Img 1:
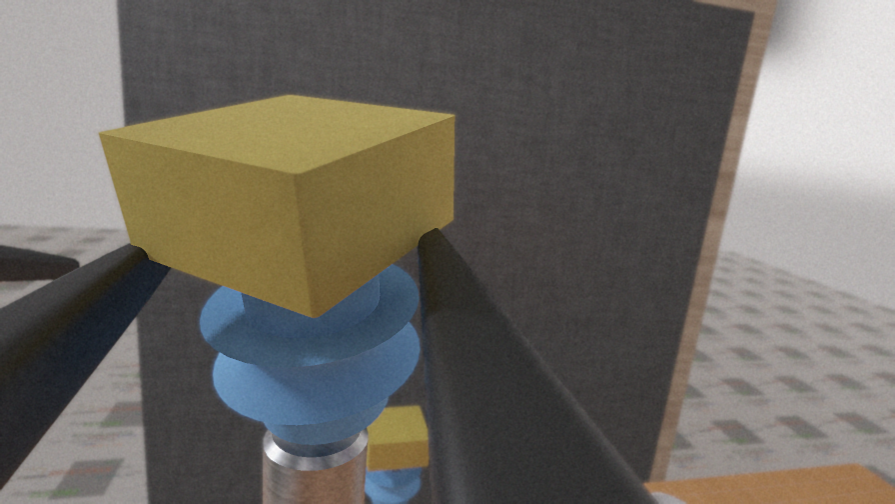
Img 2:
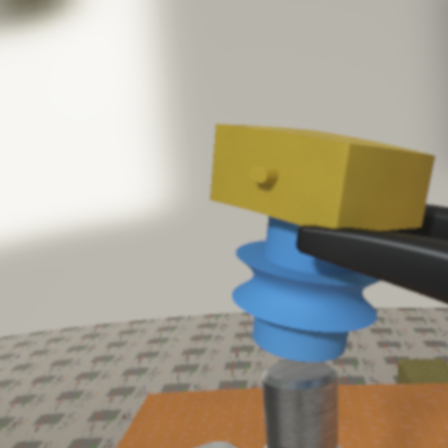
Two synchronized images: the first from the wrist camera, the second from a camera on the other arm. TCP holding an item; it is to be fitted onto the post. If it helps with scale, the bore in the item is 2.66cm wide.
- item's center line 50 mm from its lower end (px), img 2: (321, 191)
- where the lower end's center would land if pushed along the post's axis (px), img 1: (325, 429)
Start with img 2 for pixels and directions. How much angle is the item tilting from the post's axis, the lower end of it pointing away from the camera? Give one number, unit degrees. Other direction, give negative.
7
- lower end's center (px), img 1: (326, 396)
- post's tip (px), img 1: (317, 429)
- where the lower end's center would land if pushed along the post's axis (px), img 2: (300, 367)
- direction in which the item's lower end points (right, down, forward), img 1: [-0.01, 0.90, 0.44]
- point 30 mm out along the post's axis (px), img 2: (295, 280)
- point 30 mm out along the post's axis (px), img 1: (321, 318)
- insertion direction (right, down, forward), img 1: [-0.10, 0.96, 0.25]
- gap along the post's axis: 9.3 mm
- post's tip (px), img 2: (299, 369)
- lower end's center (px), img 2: (299, 341)
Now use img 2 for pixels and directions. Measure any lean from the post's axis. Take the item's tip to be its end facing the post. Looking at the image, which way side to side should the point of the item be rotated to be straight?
Right
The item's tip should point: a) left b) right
b
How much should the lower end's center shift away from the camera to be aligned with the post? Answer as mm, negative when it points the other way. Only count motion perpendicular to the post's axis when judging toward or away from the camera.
-1.9
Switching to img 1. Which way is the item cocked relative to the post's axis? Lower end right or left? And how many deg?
right, 7°
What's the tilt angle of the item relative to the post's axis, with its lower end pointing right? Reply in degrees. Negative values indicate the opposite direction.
7
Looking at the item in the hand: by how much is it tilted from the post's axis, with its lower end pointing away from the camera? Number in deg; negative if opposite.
10
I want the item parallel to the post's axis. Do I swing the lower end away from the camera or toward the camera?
toward
